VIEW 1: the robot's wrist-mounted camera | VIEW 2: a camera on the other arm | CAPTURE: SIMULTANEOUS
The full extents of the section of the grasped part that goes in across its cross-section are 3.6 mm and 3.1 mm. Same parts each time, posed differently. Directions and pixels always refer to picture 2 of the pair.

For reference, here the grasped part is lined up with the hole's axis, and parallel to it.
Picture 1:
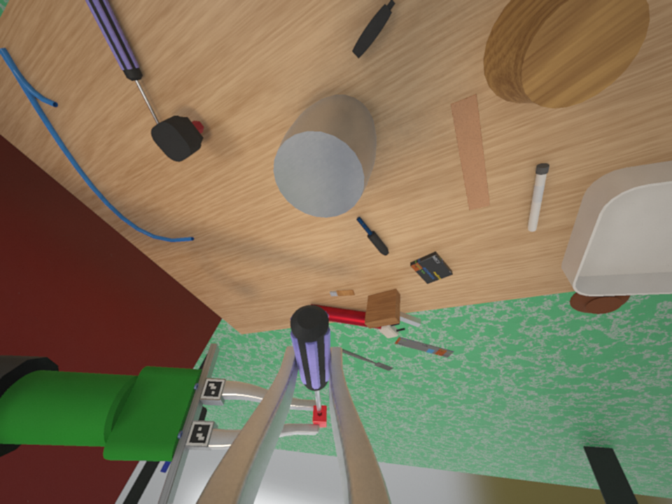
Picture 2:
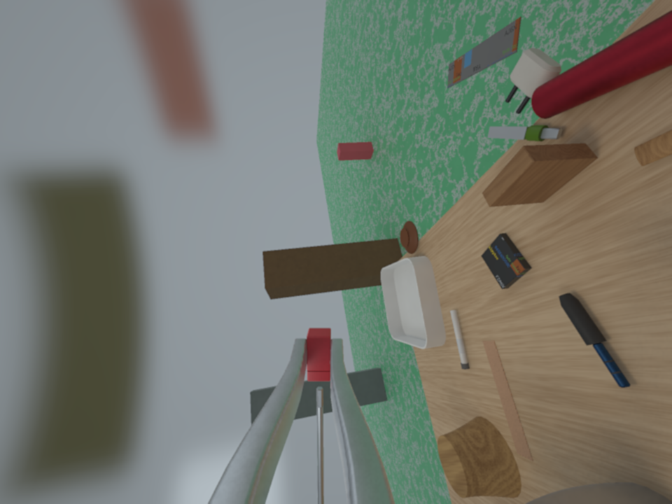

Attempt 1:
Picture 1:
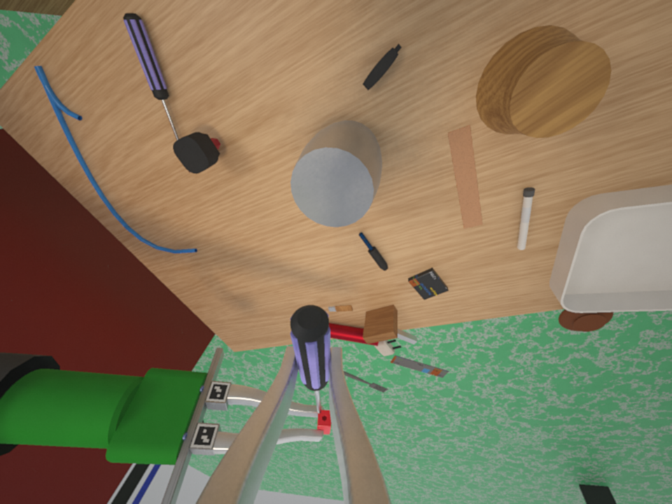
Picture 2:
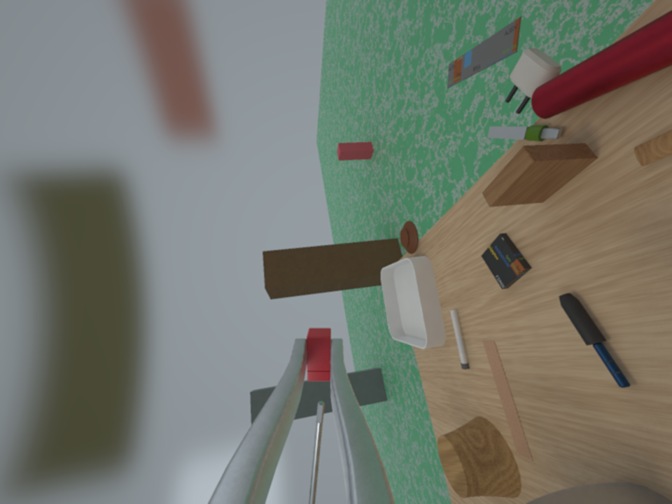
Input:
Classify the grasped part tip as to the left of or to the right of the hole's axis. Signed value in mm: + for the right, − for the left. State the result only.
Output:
0.8
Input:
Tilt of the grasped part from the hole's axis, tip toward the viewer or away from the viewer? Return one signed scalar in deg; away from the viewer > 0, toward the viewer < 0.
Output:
2
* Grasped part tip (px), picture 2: (321, 402)
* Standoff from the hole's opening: 12.7 mm

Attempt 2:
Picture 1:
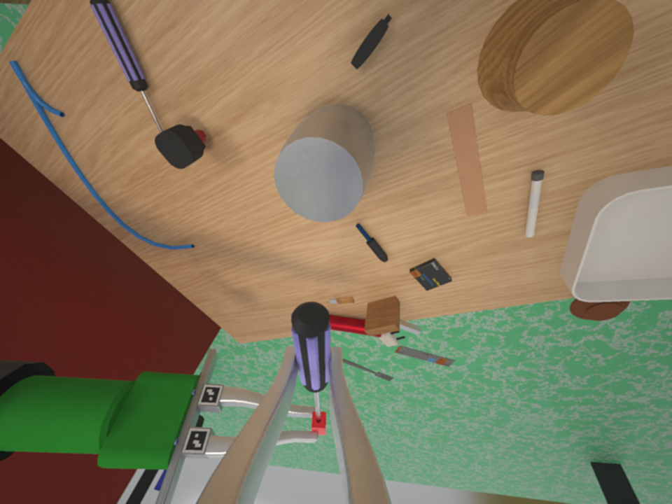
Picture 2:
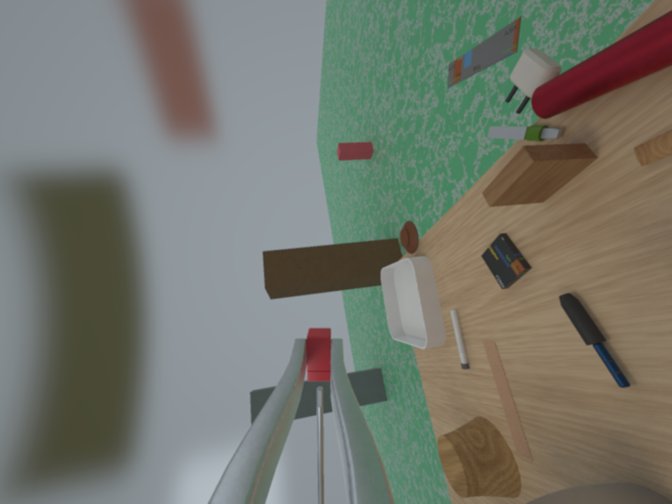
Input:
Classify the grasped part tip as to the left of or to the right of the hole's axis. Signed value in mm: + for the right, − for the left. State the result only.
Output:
0.1
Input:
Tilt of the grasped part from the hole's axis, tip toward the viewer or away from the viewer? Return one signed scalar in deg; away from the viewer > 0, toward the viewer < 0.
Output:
0
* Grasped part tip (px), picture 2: (319, 388)
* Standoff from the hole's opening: 7.7 mm
